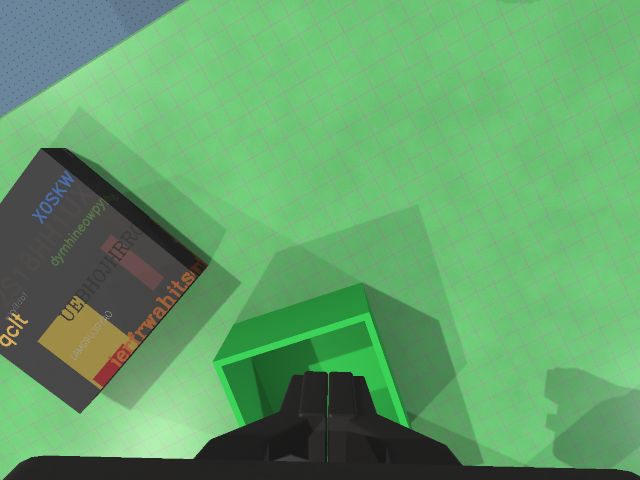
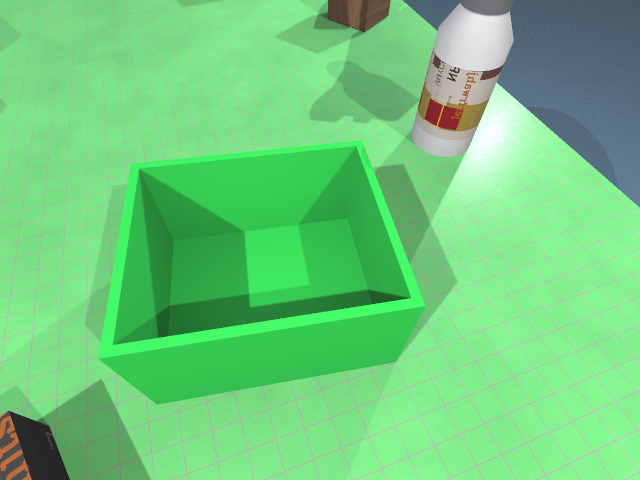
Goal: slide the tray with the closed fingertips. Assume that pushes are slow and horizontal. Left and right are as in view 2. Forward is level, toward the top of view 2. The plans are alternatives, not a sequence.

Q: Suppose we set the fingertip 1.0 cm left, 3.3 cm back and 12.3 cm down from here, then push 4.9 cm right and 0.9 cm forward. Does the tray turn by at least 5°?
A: No.

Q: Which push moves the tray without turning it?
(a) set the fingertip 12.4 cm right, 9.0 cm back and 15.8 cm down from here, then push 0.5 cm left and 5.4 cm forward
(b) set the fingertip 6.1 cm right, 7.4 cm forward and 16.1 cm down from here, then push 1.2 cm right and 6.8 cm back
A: (b)

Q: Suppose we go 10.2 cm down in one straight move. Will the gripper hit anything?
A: No.

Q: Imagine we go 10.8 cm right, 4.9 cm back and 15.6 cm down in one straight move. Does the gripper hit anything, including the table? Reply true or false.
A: true
